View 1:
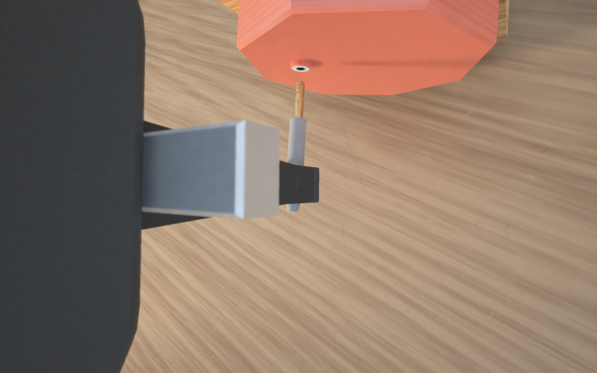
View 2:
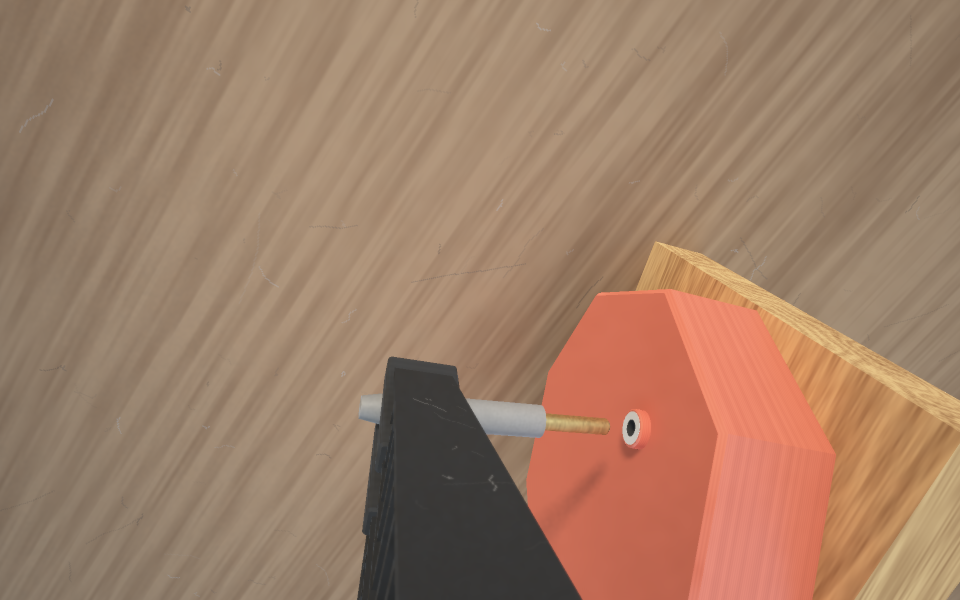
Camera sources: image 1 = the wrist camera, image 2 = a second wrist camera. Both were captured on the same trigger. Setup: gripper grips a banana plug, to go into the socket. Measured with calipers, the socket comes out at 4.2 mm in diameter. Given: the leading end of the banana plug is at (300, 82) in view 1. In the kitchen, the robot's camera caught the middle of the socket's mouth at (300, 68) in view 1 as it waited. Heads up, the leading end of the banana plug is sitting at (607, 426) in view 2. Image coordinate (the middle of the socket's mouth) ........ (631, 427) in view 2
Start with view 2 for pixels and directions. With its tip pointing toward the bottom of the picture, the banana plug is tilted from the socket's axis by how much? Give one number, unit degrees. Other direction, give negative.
-5
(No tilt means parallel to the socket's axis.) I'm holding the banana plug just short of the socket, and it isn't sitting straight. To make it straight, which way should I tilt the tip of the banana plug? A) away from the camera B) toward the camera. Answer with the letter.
B
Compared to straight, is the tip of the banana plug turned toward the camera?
No
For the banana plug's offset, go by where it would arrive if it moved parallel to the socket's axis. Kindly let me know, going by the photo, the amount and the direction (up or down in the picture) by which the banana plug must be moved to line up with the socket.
Up, 1 mm
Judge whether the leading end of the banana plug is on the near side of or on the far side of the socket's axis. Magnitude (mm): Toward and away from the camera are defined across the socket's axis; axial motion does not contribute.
0 mm
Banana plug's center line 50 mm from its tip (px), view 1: (294, 189)
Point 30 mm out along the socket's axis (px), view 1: (297, 133)
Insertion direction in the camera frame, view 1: [0.06, -1.00, -0.01]
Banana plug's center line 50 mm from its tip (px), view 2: (405, 410)
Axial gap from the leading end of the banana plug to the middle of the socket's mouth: 6 mm
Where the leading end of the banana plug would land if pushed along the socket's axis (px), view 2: (630, 431)
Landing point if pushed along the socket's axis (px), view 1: (301, 68)
